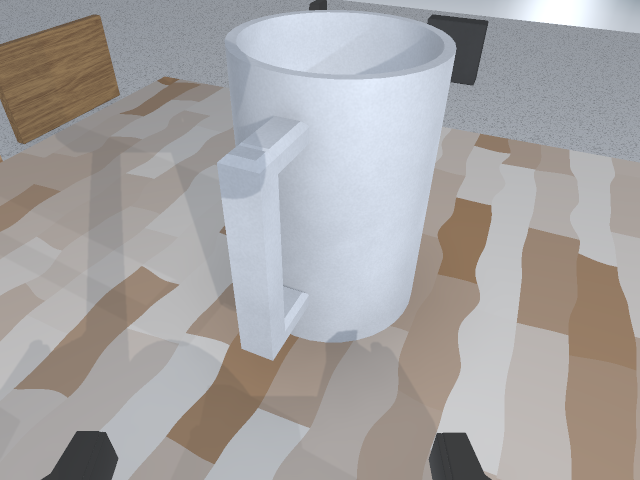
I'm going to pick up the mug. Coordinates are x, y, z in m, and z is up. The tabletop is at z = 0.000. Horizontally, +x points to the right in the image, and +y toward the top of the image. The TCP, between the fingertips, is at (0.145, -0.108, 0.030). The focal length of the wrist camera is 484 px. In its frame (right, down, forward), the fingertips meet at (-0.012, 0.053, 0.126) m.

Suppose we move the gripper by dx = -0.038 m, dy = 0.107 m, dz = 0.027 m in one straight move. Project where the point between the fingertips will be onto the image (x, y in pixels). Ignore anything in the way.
(196, 152)

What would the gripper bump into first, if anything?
The mug

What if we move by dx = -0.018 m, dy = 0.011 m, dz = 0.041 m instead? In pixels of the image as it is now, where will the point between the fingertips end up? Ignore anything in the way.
(188, 302)

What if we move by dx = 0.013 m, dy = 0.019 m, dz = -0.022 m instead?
(320, 423)
